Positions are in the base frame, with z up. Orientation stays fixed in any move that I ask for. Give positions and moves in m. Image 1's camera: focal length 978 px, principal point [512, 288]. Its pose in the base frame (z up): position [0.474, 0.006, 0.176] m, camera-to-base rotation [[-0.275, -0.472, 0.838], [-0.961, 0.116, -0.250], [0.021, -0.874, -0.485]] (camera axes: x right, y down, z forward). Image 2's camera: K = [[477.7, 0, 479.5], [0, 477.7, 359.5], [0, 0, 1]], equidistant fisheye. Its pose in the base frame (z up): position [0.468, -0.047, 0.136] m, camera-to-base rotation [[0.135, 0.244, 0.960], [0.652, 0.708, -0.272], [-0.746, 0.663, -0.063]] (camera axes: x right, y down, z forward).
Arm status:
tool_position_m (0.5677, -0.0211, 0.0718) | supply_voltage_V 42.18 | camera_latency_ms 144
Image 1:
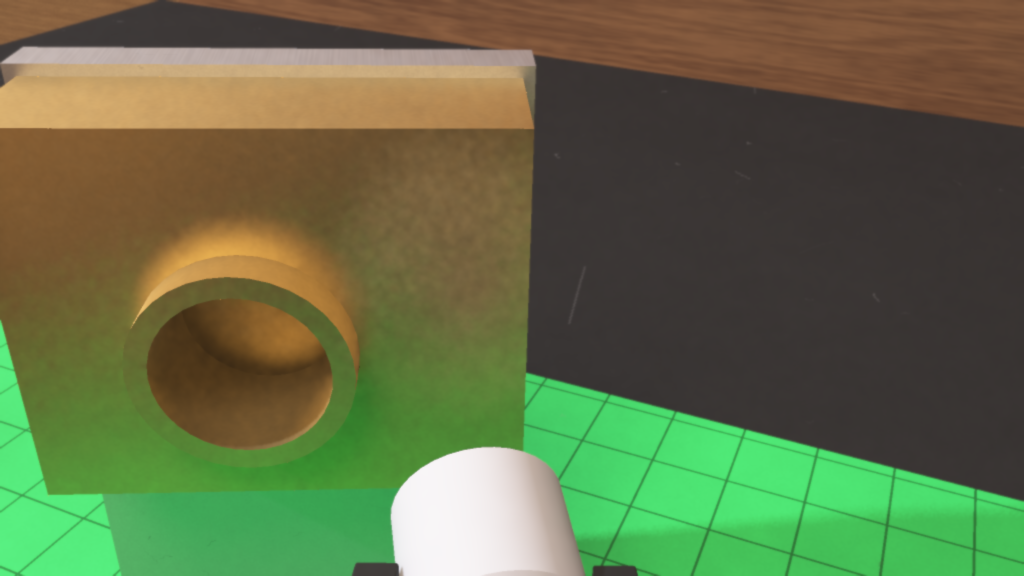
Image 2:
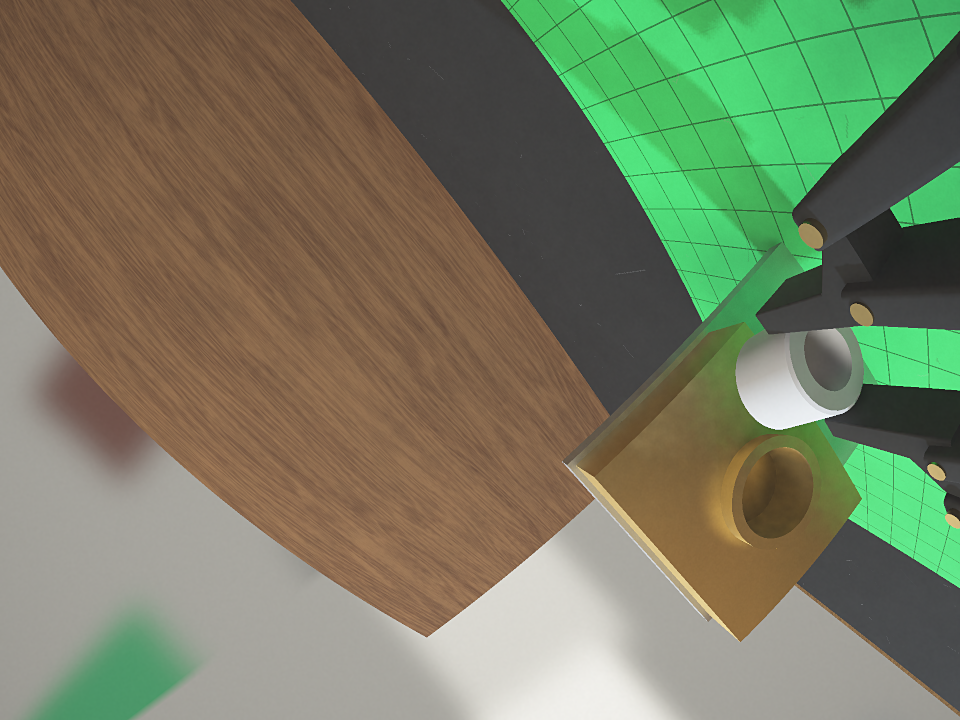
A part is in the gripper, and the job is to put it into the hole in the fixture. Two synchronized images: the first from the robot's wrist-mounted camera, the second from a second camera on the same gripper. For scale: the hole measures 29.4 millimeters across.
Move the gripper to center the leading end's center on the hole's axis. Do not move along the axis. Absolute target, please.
(0.5761, 0.0157, 0.0821)

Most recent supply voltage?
42.18 V
